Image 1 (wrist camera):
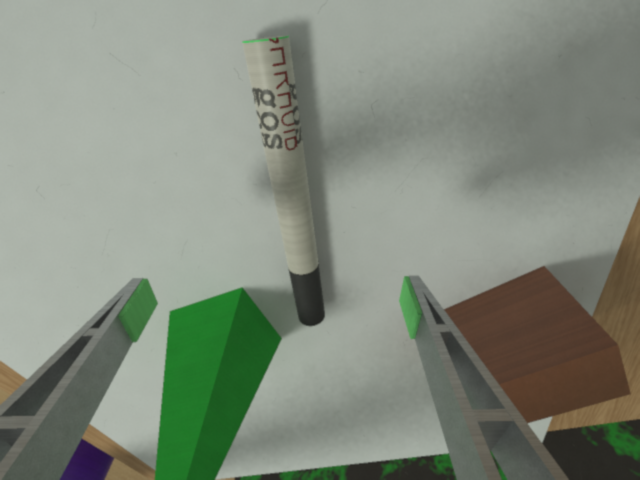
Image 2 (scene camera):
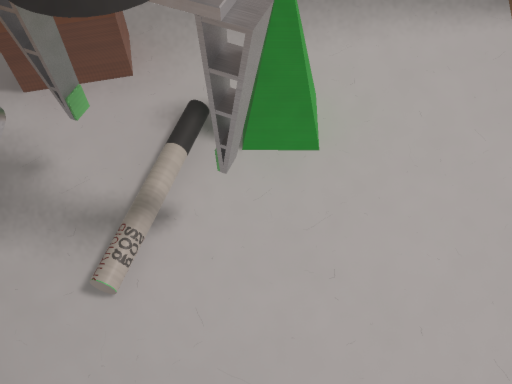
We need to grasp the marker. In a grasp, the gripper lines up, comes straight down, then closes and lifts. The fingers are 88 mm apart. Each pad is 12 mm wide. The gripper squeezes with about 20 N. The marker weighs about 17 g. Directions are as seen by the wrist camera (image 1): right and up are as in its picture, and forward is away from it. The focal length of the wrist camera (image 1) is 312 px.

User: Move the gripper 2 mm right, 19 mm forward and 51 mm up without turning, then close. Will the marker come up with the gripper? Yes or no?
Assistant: Yes
